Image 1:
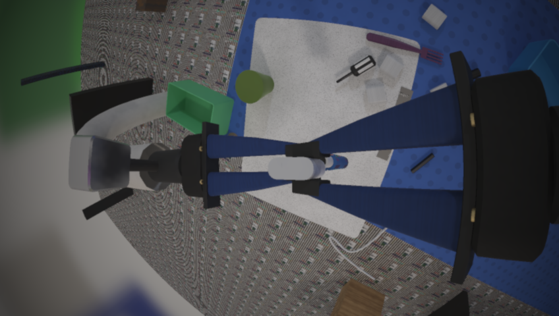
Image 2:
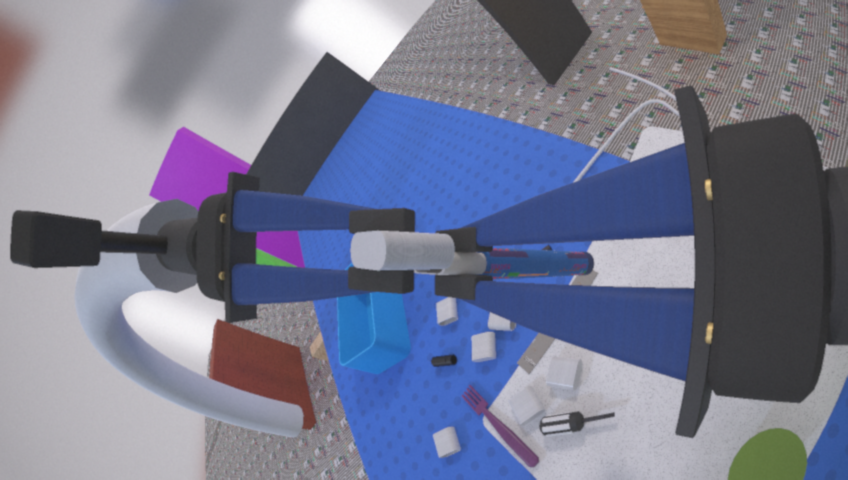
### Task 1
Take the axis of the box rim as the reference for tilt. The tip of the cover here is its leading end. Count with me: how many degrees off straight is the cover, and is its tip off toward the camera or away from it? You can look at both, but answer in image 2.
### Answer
2 degrees, away from the camera.

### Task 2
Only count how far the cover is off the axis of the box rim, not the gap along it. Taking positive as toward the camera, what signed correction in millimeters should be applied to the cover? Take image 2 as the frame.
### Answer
-4.0 mm

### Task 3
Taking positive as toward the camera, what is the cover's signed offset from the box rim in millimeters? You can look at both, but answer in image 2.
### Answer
+4.0 mm

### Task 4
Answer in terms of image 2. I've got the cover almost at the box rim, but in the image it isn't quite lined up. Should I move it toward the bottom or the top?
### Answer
bottom
